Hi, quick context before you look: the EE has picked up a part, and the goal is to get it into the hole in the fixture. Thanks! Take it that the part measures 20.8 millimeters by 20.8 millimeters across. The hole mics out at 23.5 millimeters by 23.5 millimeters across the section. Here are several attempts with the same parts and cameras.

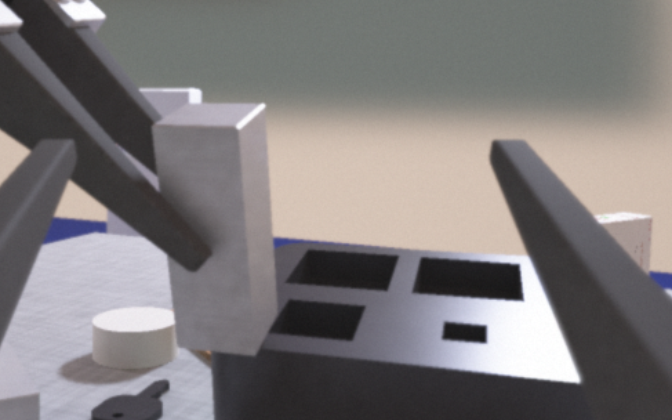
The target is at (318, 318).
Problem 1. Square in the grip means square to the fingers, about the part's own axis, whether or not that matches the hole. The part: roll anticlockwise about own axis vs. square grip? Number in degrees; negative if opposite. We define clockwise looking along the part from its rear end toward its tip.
0.0
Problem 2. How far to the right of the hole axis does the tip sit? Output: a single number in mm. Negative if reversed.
-24
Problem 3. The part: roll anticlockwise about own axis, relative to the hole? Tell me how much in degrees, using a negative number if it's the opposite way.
0.0
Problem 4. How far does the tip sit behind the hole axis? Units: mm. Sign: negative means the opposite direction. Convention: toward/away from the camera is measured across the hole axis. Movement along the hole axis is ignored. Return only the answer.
-13
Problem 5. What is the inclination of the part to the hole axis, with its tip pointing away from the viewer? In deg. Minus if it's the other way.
5.8
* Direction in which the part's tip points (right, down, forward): [0.05, 0.94, 0.33]

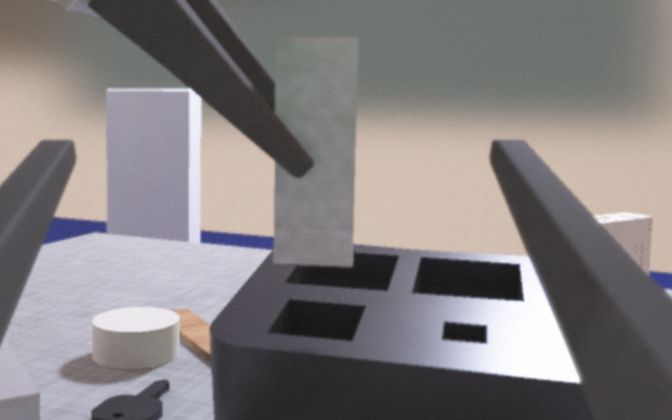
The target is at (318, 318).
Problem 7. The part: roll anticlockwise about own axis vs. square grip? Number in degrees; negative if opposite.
9.7
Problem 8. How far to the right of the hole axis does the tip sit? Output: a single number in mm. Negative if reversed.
-1
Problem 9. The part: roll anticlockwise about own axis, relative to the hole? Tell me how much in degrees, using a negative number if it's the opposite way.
9.7
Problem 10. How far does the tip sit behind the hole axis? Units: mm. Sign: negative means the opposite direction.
0
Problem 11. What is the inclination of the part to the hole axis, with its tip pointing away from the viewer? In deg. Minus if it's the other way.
-7.2
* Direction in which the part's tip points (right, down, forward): [-0.01, 0.99, 0.11]

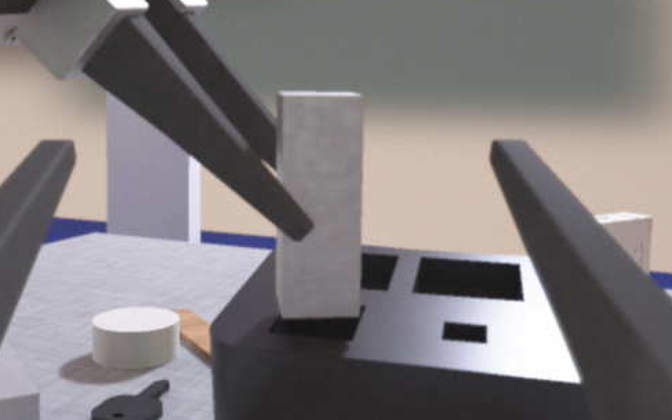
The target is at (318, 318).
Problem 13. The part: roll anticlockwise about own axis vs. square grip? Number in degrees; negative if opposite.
20.1
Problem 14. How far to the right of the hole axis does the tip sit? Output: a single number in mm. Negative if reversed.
-1
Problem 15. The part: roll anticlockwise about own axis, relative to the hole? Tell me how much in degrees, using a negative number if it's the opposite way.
20.1
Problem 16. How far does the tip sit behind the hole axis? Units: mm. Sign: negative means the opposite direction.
0
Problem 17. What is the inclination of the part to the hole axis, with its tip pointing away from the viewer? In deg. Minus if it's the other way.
-5.0
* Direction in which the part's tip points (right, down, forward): [-0.01, 0.99, 0.15]

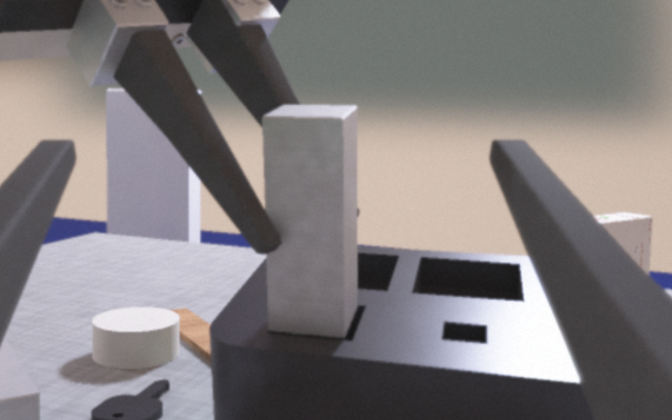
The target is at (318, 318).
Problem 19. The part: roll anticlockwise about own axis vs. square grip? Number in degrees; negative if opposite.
30.3
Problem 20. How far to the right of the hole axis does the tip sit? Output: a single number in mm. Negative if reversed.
-1
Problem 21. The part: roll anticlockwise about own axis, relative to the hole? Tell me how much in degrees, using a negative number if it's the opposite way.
0.0
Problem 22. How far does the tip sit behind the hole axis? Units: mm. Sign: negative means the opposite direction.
-1
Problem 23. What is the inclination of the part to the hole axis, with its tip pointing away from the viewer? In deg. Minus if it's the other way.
-0.1
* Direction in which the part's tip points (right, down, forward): [0.02, 0.97, 0.23]

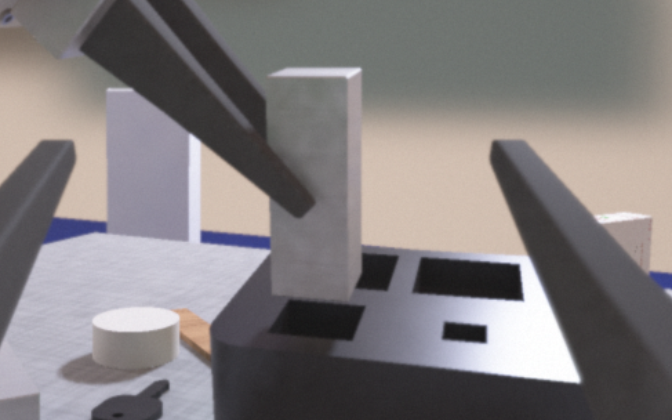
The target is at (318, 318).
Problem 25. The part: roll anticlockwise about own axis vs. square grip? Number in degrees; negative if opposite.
0.0
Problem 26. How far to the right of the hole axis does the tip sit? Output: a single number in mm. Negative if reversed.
0
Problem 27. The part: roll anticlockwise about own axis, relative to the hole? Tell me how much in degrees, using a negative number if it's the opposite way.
0.0
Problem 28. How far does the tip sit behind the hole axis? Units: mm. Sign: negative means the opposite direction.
0
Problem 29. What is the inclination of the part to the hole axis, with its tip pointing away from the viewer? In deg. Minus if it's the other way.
0.0
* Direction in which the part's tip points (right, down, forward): [0.02, 0.97, 0.24]

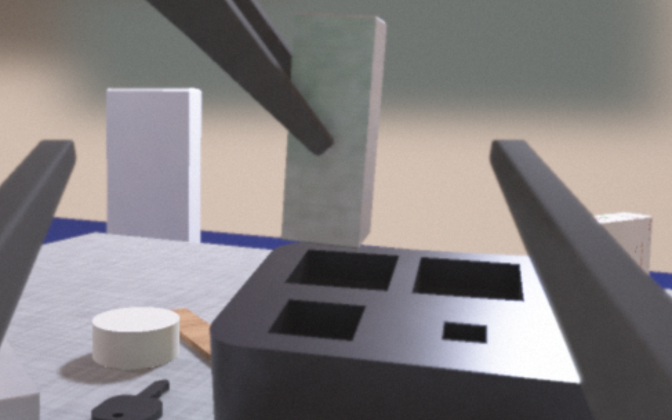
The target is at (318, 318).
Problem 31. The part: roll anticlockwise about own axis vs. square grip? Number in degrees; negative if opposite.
0.0
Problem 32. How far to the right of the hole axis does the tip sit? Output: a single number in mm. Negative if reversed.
3
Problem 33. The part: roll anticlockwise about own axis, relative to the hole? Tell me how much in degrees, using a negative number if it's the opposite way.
0.0
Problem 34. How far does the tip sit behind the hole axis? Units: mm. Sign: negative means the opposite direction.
1
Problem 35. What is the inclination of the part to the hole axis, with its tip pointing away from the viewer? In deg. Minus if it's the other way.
-6.1
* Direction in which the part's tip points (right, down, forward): [-0.06, 0.99, 0.13]

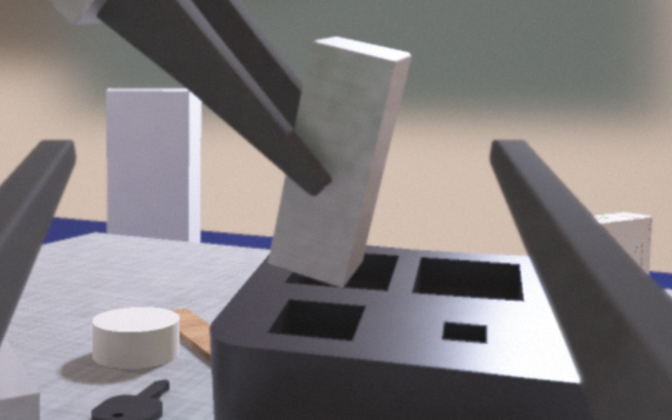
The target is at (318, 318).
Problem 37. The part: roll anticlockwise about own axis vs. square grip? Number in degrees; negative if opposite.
-0.1
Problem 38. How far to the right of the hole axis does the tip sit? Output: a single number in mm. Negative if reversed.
0
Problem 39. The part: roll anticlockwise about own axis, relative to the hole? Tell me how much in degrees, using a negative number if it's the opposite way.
-4.6
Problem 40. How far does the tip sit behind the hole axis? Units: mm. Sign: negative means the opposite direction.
-4
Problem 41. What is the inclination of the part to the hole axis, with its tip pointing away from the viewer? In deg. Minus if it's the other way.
3.1
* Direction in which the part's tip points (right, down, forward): [-0.19, 0.94, 0.29]

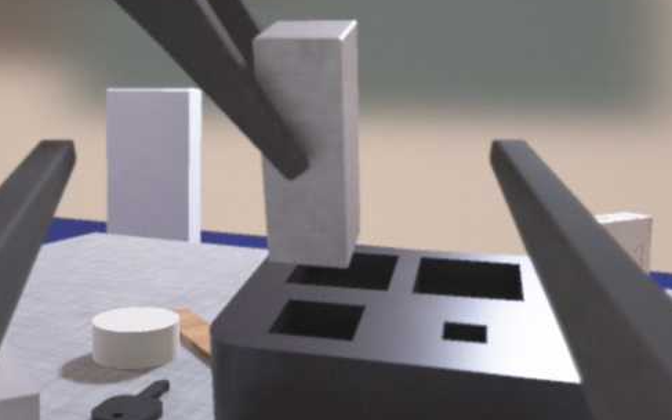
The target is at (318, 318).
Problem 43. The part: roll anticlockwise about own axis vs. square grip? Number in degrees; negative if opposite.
0.0
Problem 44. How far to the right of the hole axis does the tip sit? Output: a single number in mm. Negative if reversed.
0
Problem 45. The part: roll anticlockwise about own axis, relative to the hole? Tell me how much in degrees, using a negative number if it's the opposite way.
0.2
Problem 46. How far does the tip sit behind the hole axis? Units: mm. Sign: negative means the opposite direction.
-3
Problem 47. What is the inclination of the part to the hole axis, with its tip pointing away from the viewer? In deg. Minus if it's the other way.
8.8
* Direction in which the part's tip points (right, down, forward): [0.06, 0.92, 0.38]
